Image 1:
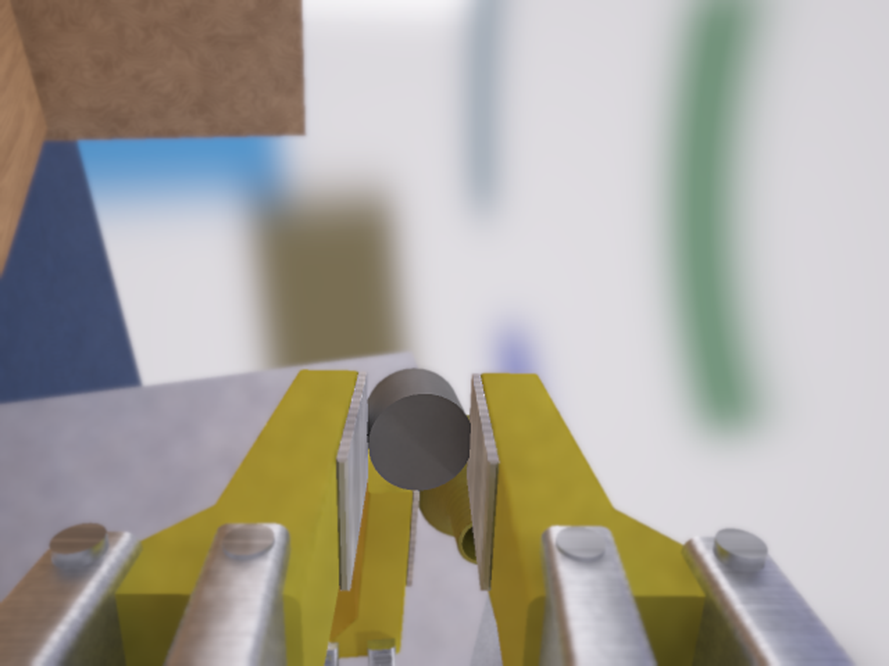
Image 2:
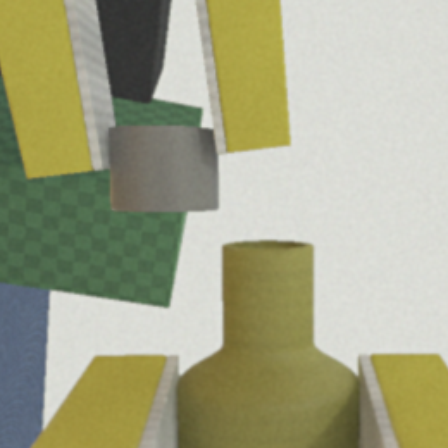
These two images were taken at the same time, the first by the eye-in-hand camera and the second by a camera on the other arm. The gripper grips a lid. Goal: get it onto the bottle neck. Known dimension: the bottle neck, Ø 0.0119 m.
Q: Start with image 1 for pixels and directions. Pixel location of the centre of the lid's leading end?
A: (412, 412)
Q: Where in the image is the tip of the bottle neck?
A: (485, 541)
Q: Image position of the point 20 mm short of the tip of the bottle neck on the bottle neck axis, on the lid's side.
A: (509, 611)
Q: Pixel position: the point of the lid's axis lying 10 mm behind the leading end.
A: (419, 435)
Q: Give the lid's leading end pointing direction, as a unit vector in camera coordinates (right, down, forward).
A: [-0.16, -0.28, 0.95]
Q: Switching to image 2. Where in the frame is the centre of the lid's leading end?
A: (165, 210)
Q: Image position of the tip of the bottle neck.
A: (268, 244)
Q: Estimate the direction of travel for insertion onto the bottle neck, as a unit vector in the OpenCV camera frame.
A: [0.00, 0.98, 0.17]
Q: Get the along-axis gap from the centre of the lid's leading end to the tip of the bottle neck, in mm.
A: 2.2 mm
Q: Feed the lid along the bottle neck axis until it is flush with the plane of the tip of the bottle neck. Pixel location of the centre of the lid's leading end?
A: (166, 223)
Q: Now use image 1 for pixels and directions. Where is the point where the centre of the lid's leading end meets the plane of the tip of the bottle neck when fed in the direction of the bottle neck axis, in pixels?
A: (411, 407)
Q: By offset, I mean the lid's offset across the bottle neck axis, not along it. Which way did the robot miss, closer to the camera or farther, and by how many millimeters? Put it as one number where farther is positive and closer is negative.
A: -34.1 mm
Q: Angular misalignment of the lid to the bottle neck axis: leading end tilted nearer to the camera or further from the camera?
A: Further
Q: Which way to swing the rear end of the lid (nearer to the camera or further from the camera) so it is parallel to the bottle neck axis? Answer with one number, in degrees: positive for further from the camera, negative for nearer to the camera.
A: +2
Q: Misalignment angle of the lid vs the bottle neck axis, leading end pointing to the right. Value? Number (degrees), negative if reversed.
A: -1
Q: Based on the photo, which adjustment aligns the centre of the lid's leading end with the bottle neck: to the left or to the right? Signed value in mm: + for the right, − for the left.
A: +6.1
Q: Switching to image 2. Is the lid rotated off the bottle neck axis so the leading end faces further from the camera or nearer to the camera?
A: Nearer
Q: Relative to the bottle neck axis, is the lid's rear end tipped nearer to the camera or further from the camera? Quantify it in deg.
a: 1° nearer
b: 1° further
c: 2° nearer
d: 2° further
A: d
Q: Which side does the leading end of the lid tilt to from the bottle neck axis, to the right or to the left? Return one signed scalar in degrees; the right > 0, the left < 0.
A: 0
